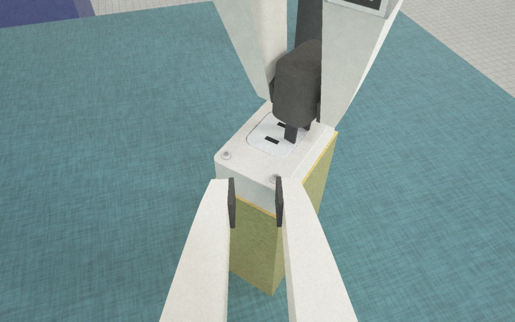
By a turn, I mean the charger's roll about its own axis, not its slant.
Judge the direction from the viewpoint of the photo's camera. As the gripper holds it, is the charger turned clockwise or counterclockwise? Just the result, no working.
clockwise
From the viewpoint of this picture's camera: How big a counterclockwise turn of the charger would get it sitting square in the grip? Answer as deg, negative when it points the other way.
8
